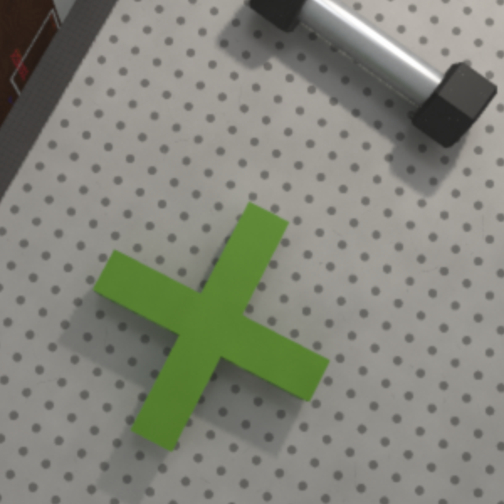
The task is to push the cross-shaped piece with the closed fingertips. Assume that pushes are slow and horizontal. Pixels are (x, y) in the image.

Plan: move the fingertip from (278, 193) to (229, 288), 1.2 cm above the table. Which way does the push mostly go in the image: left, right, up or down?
down

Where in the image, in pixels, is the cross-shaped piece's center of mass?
(209, 326)

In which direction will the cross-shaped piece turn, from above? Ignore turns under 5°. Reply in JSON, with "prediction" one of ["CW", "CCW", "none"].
{"prediction": "none"}
